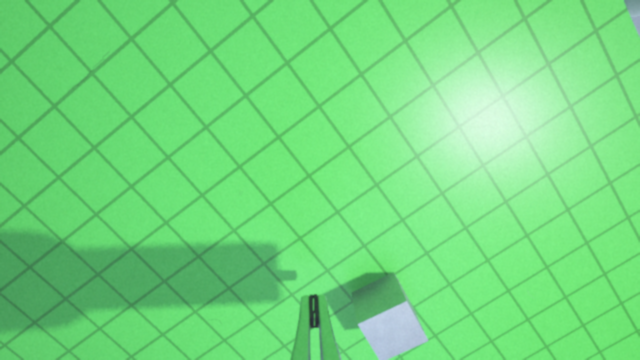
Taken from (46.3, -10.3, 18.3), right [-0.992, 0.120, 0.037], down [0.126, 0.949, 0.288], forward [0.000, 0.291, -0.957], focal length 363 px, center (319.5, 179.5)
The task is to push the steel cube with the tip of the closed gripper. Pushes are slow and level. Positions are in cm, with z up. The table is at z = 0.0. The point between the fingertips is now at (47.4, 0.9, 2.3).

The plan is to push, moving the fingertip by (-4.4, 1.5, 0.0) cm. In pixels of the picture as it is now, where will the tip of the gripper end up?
(400, 312)

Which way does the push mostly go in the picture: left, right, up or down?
right

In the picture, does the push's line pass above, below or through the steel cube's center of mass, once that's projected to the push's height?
Above it

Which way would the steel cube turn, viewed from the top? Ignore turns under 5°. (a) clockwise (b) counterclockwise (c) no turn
a

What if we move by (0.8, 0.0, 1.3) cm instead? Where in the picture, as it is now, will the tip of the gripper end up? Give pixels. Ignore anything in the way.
(298, 318)

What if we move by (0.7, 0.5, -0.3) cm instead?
(301, 304)

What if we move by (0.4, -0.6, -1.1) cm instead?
(305, 278)
